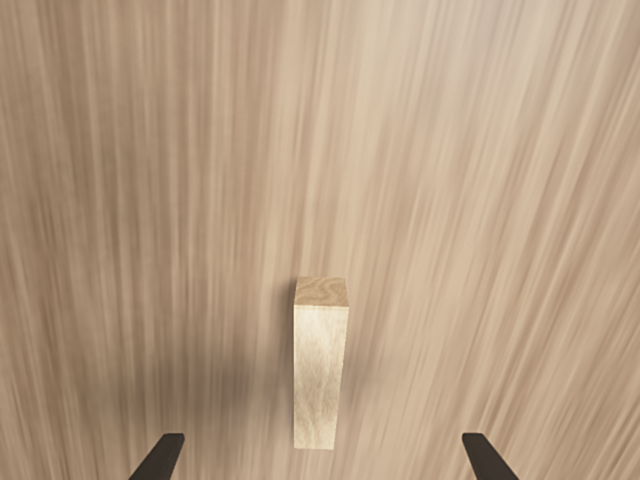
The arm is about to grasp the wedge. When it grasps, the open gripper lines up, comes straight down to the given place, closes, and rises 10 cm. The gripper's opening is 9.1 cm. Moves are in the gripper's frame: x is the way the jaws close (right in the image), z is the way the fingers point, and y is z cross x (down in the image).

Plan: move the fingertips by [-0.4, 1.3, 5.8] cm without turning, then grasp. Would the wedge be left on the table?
No.
